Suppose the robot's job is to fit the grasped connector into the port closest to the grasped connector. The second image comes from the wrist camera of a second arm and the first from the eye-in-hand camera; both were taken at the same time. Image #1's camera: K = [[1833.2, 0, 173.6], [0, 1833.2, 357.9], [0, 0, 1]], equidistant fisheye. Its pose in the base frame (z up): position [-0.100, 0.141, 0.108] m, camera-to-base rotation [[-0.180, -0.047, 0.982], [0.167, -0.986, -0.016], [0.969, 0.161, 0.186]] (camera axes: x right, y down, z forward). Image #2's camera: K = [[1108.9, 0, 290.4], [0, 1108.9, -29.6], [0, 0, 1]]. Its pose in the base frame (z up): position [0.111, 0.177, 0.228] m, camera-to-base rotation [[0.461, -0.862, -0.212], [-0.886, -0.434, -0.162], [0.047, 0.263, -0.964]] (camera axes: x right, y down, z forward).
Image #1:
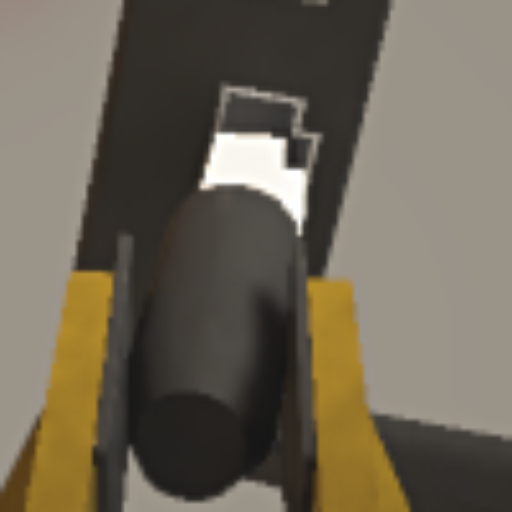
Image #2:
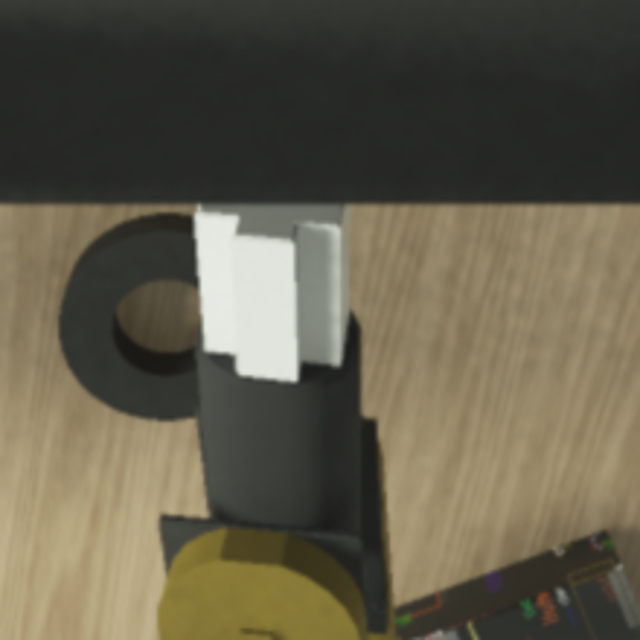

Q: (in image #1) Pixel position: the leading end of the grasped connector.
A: (249, 189)
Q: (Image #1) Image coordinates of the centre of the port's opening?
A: (251, 153)
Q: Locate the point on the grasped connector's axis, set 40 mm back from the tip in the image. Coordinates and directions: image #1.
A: (203, 390)
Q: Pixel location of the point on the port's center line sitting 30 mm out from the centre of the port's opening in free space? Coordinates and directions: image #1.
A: (257, 286)
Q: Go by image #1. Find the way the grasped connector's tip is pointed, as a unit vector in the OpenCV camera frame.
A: [0.13, -0.48, 0.87]
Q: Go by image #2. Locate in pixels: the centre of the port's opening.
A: (251, 138)
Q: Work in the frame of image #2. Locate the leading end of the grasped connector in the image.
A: (274, 194)
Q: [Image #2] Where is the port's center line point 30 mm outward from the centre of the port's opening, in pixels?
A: (256, 432)
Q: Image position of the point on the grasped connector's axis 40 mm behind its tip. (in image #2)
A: (285, 520)
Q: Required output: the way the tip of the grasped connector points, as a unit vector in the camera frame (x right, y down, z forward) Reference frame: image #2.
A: [-0.02, -0.89, -0.46]
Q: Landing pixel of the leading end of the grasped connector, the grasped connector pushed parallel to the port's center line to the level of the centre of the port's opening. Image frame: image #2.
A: (273, 139)
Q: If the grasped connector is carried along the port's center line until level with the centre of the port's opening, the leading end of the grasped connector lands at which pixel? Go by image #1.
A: (248, 168)
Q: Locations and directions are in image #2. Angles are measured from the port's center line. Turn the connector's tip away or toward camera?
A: away
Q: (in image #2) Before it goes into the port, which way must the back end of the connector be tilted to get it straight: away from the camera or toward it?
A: The back end must be tilted 6.0° toward the camera.
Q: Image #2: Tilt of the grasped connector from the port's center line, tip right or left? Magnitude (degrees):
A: left, 1.4 deg
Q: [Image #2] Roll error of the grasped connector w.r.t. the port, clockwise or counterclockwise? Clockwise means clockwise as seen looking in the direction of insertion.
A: counterclockwise
